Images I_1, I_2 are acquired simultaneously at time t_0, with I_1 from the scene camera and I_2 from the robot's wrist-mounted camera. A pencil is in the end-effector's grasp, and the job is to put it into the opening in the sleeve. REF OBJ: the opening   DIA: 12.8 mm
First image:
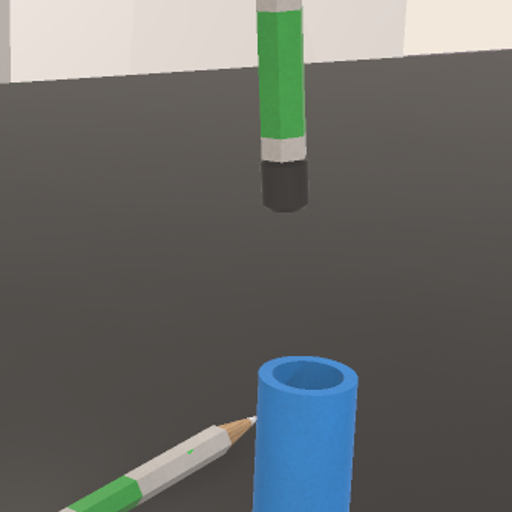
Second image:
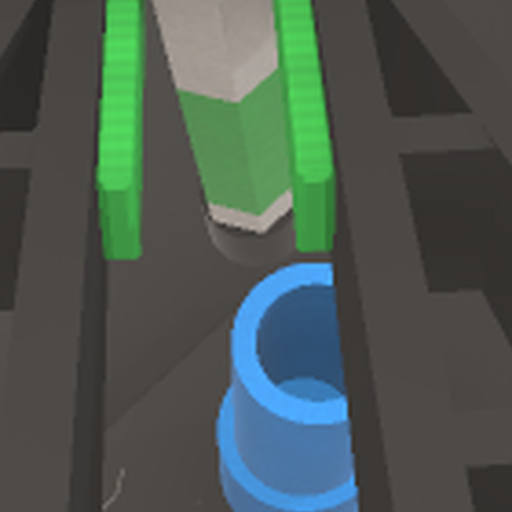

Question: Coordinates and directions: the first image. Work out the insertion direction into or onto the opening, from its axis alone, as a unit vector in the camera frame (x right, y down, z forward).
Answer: [0.00, 0.96, 0.28]
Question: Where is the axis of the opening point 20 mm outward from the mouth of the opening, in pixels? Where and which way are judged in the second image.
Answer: (326, 282)
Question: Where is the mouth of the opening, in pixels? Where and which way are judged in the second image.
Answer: (317, 342)
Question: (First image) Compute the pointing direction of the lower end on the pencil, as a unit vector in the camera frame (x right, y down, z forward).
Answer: [0.07, 0.96, 0.26]
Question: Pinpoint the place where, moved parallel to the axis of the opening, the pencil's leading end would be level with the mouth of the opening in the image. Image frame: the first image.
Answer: (278, 364)
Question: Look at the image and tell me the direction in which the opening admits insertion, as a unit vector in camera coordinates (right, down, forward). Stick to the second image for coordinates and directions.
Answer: [0.00, 0.53, 0.85]
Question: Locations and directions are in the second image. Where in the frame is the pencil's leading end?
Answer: (258, 223)
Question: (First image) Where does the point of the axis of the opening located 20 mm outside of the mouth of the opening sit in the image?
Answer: (313, 270)
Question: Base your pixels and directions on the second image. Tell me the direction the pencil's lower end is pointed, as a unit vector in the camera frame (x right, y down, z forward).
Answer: [0.08, 0.52, 0.85]
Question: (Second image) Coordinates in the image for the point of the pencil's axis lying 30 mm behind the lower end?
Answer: (229, 80)
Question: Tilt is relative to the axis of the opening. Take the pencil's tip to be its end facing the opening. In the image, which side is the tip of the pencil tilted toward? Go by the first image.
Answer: Right
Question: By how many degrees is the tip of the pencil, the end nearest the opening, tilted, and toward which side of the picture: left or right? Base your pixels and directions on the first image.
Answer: 4° to the right
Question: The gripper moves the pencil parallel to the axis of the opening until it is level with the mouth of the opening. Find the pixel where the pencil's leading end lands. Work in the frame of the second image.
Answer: (255, 322)
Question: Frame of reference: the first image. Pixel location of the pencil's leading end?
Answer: (285, 207)
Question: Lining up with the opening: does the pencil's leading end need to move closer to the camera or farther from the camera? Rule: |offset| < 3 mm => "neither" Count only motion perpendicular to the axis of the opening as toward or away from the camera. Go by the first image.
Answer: Closer
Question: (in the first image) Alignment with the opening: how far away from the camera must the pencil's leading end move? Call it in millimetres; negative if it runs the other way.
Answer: -4.0
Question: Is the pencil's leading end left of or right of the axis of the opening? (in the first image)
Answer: Left
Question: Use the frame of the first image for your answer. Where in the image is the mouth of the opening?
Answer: (307, 375)
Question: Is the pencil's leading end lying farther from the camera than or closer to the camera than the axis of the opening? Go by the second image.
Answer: Farther
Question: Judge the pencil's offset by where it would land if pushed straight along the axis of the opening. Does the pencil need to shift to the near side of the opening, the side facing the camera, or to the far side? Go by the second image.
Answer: near
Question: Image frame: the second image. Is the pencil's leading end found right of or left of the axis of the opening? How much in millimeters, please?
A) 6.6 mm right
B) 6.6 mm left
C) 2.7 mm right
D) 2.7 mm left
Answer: B
